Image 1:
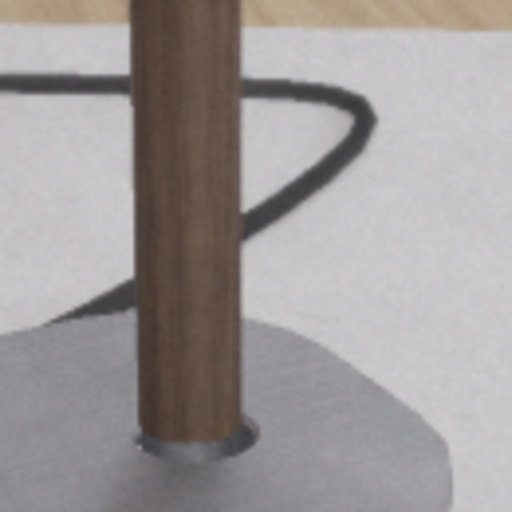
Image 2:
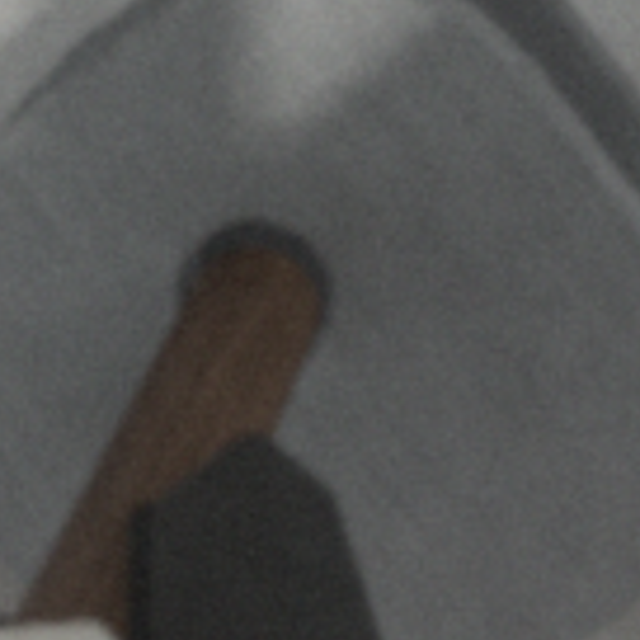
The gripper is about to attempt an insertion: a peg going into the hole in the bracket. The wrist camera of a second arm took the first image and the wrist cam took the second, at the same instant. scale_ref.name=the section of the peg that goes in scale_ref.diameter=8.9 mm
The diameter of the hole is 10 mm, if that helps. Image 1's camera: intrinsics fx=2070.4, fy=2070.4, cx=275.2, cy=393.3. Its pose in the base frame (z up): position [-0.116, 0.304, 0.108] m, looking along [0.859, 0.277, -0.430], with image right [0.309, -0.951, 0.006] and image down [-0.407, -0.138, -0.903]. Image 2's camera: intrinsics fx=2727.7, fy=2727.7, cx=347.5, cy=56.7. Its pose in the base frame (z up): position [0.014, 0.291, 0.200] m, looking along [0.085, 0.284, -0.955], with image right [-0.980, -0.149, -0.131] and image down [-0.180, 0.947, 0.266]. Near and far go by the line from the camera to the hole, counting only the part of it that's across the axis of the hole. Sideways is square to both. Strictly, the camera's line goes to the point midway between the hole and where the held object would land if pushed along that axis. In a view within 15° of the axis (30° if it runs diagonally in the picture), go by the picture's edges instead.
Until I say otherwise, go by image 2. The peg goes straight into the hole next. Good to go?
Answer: Yes. It's lined up and straight, so guide it straight in.
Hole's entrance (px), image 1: (195,432)
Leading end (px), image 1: (190,420)
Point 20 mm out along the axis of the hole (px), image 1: (193,213)
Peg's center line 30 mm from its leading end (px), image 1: (186,80)
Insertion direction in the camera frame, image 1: [-0.01, 0.90, 0.43]
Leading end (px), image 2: (254,309)
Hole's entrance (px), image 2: (256,296)
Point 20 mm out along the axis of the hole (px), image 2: (202,412)
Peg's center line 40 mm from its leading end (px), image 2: (131,574)
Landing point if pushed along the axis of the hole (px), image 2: (257,303)
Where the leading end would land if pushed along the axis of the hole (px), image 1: (190,432)
